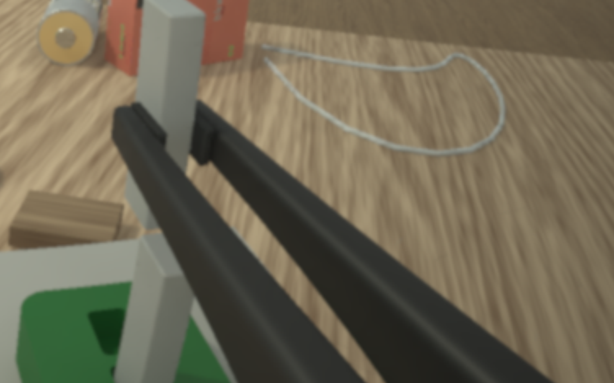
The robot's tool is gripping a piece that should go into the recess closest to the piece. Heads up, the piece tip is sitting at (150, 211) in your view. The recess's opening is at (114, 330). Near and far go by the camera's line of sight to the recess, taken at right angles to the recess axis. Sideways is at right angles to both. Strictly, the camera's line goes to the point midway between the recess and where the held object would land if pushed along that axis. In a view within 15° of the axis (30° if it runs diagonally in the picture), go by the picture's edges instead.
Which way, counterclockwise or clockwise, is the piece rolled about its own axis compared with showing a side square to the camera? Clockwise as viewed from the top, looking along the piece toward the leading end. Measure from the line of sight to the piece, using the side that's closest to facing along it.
Counterclockwise
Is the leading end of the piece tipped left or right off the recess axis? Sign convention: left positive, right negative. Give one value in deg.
0
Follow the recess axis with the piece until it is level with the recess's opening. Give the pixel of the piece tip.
(128, 332)
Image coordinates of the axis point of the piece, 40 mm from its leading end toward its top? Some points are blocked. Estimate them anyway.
(172, 29)
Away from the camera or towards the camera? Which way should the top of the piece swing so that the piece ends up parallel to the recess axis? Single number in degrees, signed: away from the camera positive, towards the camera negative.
1
